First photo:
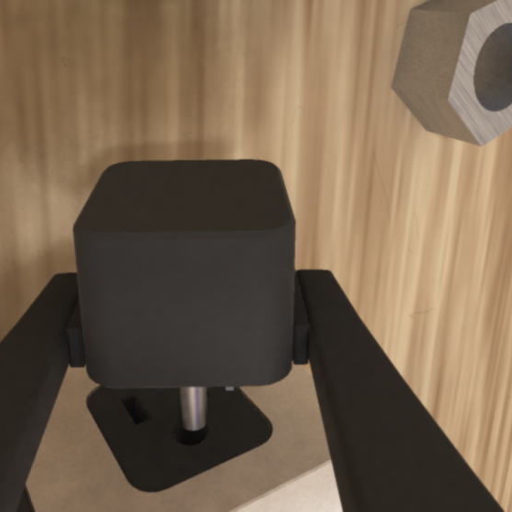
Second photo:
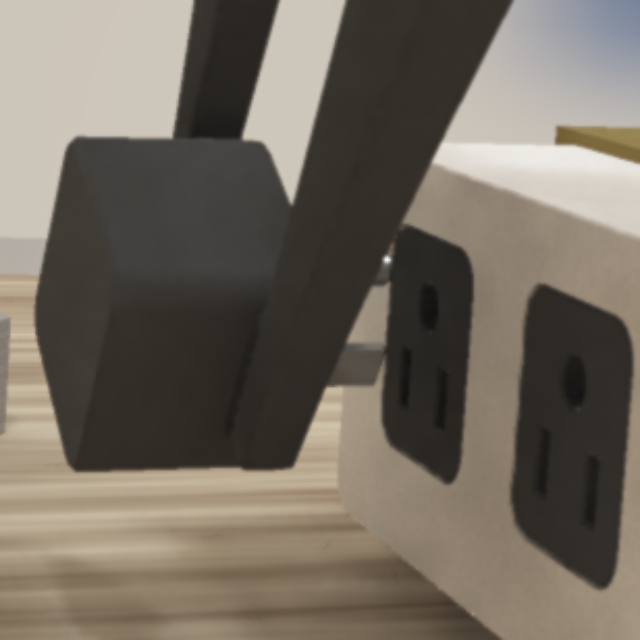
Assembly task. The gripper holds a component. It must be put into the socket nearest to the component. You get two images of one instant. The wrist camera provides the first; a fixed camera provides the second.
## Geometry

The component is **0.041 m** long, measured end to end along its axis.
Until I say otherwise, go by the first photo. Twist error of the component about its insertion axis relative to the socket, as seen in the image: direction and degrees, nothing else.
clockwise 30°
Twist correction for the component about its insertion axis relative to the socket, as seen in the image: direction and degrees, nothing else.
counterclockwise 30°
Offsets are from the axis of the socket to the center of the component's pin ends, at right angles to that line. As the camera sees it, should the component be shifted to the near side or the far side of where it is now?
the far side
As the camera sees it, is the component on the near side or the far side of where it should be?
the near side
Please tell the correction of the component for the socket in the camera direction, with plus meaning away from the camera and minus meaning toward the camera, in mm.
+5 mm
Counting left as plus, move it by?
4 mm
